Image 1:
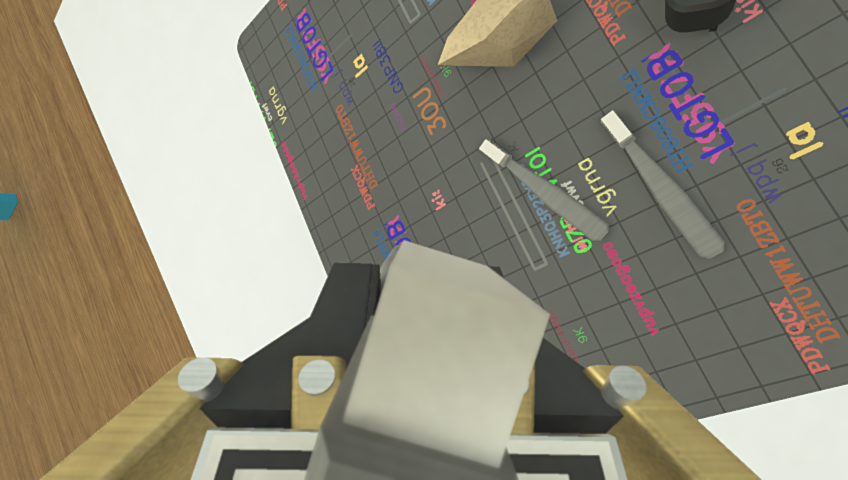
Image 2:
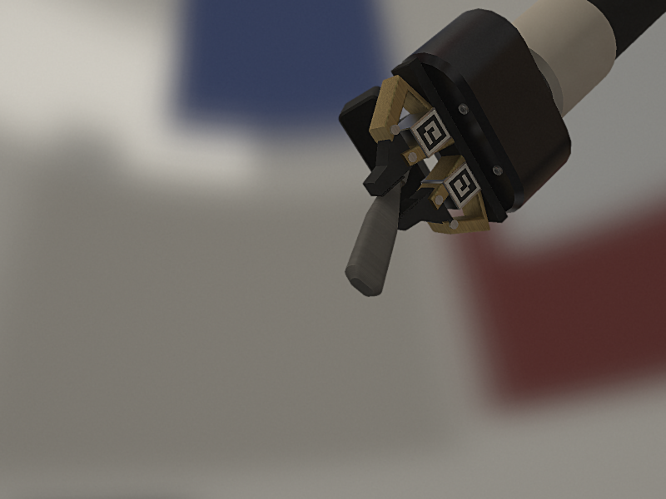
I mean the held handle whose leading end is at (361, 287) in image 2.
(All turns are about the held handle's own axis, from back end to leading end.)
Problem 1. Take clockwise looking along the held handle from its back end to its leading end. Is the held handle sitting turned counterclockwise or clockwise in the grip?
Clockwise
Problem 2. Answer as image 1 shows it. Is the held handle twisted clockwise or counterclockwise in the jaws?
Clockwise
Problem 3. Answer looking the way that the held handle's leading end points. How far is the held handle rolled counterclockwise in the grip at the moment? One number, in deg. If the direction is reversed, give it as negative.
-16
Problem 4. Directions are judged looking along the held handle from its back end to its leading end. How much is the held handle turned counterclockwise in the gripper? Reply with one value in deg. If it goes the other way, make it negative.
-16
